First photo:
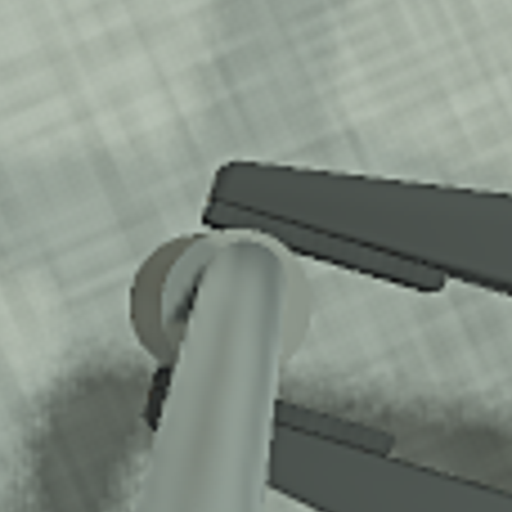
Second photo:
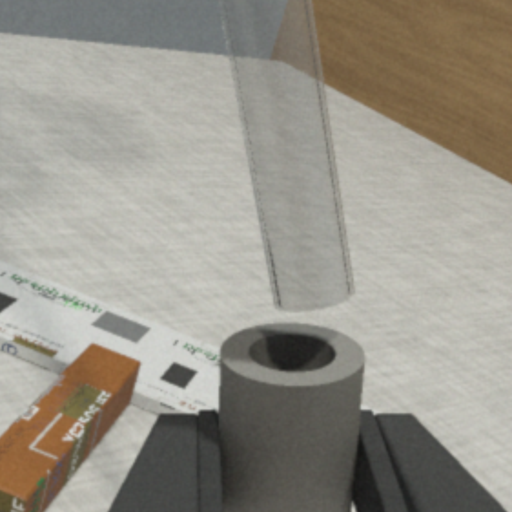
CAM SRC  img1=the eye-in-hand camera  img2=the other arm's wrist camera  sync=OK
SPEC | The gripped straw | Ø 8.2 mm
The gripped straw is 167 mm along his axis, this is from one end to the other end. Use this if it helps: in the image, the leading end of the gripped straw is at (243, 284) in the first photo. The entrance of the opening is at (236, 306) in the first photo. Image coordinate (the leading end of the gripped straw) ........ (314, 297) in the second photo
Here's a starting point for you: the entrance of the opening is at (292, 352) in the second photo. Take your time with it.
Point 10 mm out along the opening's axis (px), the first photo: (250, 307)
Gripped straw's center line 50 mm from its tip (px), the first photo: (222, 390)
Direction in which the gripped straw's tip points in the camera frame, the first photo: [0.13, -0.36, 0.92]
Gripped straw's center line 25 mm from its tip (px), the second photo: (270, 36)
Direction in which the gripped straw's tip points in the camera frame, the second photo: [0.20, 0.90, 0.39]
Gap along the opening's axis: 5.7 mm
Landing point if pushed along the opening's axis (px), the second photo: (311, 349)
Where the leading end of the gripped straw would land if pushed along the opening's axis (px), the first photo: (235, 284)
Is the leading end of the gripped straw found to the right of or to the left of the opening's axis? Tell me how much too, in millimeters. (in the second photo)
Right, 1.9 mm
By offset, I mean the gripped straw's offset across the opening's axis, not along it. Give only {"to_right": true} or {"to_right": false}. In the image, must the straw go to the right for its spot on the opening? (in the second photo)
{"to_right": false}
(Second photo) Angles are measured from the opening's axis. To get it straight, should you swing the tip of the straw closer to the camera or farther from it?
farther
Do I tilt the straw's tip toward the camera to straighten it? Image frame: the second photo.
No.
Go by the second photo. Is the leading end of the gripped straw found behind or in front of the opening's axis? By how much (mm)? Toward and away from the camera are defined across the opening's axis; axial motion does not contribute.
Behind, 0.9 mm
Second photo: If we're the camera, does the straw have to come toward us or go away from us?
toward us
